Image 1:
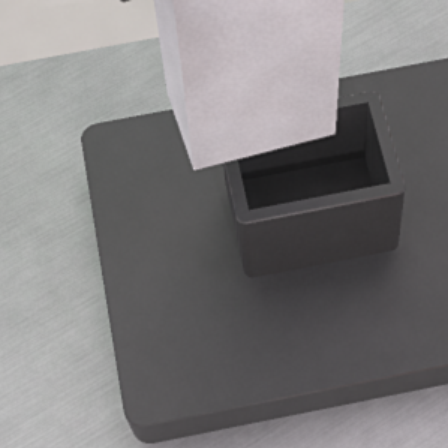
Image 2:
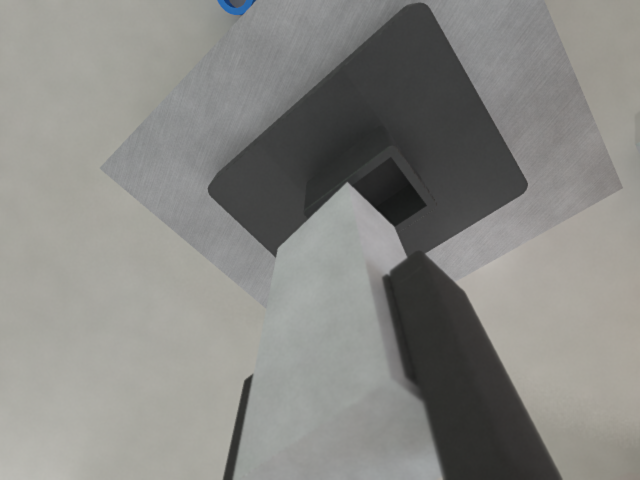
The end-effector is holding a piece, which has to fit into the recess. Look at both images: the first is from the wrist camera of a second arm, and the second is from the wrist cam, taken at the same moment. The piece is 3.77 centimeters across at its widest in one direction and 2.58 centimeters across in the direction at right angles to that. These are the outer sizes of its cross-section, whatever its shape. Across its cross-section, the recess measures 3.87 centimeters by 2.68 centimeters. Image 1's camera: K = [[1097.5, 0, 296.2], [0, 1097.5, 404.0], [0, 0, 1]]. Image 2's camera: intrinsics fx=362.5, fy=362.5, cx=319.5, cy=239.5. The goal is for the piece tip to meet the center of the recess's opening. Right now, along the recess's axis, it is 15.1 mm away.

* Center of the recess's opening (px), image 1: x=309, y=155
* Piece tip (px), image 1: x=250, y=113
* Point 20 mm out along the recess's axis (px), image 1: x=308, y=109
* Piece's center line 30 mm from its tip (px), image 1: x=246, y=30
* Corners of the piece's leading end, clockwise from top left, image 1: x=167, y=92, x=304, y=58, x=335, y=133, x=193, y=170
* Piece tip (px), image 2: x=335, y=237
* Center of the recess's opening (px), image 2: x=369, y=209
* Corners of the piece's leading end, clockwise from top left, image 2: x=277, y=248, x=347, y=182, x=394, y=227, x=324, y=285
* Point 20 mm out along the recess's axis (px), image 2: x=375, y=234
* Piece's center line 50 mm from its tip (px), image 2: x=343, y=325
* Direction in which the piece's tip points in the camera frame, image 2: [-0.01, -0.47, 0.88]
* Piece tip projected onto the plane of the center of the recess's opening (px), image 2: x=334, y=219
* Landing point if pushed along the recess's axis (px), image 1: x=254, y=147

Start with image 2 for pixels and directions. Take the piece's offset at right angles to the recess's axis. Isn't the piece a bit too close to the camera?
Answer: No

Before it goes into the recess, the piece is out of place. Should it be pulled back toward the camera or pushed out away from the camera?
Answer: Pulled back

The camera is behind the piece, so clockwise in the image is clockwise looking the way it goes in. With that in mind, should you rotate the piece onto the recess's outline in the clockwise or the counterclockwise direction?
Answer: Rotate it in the clockwise direction.

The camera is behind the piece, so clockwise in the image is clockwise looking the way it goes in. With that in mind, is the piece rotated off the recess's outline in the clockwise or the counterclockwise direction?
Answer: It's rotated off in the counterclockwise direction.

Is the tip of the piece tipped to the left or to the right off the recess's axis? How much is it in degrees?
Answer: Left, 1 degree

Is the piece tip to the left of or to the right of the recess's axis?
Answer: Left

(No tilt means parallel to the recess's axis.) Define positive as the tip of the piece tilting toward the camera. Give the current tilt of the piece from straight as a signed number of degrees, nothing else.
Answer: -3
